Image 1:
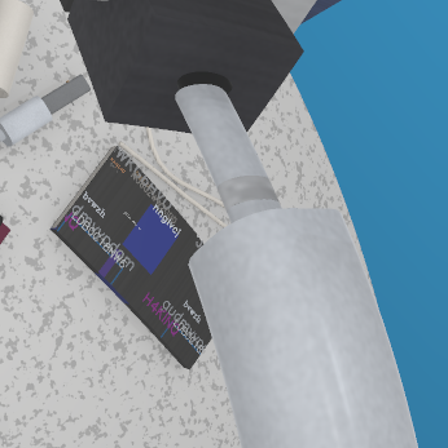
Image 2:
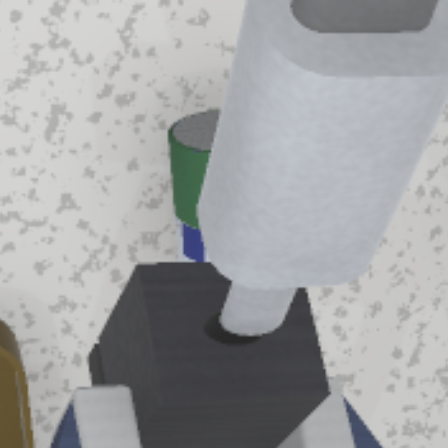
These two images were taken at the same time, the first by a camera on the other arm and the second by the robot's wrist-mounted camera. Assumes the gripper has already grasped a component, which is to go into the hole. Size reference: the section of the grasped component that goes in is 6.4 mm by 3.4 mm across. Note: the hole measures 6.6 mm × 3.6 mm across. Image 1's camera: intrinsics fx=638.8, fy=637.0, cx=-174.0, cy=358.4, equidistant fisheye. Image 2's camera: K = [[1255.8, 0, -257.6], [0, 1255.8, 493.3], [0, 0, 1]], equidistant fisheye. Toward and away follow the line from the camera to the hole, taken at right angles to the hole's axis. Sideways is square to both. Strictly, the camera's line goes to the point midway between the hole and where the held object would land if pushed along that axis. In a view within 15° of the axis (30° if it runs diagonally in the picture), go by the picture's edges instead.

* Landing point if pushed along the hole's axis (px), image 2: (246, 327)
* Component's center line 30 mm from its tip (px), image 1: (318, 393)
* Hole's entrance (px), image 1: (205, 85)
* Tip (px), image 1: (200, 94)
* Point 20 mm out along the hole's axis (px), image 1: (274, 258)
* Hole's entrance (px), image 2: (235, 328)
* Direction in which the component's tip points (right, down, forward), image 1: [-0.13, -0.94, 0.31]
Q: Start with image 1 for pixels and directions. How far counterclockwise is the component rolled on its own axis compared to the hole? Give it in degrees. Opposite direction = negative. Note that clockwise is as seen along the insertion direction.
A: -1
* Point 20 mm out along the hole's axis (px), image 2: (309, 225)
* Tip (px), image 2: (251, 320)
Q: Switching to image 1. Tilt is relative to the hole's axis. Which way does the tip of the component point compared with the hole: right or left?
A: Left
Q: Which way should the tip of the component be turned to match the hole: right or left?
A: Right
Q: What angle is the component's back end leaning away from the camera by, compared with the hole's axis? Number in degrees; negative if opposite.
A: +8
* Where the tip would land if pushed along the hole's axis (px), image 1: (195, 83)
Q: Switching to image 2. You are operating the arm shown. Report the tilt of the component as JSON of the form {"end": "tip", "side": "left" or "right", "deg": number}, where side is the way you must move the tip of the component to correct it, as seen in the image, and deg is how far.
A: {"end": "tip", "side": "left", "deg": 8}
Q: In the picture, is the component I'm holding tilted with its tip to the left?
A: No
